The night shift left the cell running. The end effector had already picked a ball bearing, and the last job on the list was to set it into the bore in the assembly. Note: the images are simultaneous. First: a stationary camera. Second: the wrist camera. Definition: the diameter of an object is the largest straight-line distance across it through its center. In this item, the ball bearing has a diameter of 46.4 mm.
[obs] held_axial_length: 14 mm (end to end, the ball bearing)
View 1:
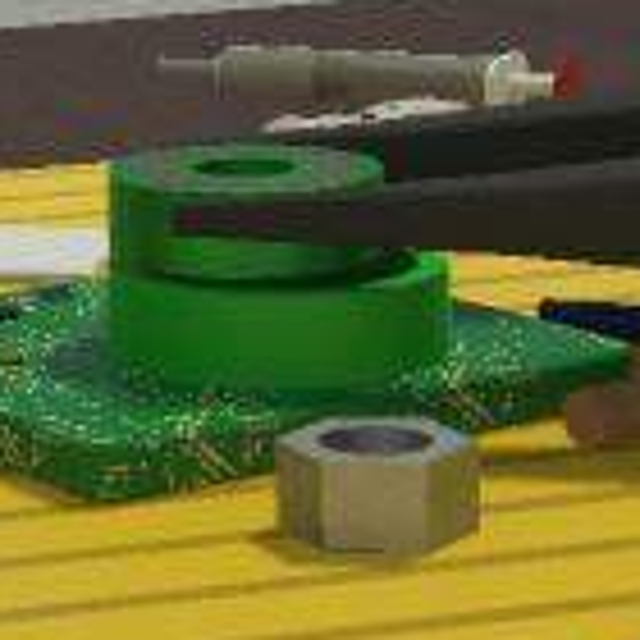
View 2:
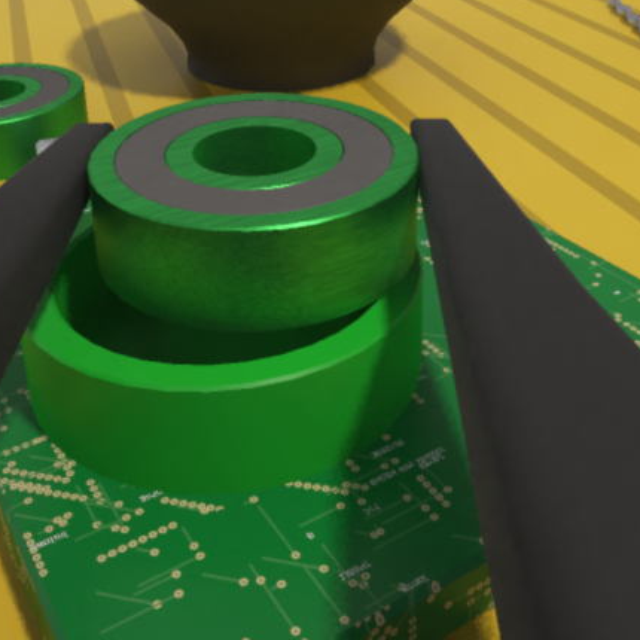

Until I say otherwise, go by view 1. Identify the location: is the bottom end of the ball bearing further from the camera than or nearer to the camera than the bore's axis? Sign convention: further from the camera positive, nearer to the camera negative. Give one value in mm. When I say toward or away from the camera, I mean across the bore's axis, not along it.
+4.5

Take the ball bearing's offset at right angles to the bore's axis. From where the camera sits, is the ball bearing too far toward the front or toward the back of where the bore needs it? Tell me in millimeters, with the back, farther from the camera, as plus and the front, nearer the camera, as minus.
+4.5 mm

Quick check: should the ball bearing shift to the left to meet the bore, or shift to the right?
It should shift to the right.
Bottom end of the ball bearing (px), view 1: (245, 250)
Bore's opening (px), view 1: (276, 259)
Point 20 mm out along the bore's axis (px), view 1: (273, 143)
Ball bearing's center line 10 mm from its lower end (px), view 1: (244, 192)
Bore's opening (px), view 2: (222, 260)
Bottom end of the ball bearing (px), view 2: (258, 239)
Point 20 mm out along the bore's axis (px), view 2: (214, 131)
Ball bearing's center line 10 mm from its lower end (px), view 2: (255, 177)
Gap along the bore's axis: 0.8 mm
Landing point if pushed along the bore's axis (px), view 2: (258, 243)
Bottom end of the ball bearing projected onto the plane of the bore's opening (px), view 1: (245, 254)

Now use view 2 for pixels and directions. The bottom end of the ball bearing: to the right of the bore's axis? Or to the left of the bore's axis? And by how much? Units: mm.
Right, 5.3 mm
